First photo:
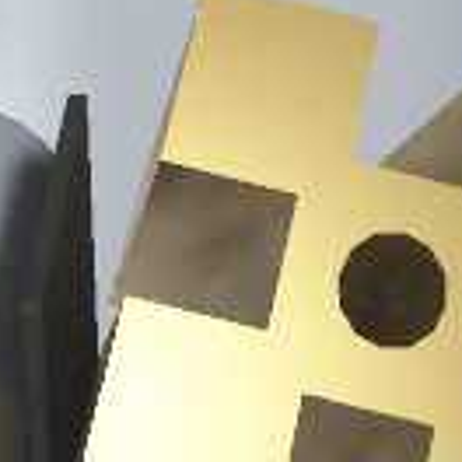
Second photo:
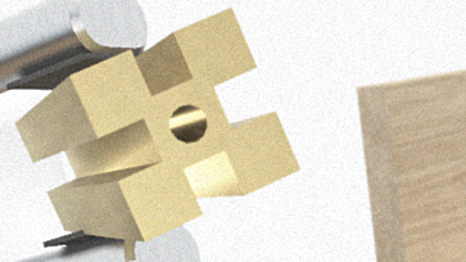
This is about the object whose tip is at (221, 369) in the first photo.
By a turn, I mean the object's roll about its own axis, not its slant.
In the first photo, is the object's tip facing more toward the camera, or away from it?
Away
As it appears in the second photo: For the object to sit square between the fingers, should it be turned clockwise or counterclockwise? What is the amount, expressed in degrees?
Clockwise, 13°
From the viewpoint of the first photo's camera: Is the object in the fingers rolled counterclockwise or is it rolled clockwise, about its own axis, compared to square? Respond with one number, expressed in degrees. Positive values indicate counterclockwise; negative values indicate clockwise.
-13
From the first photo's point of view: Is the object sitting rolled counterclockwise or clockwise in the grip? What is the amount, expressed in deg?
Clockwise, 13°
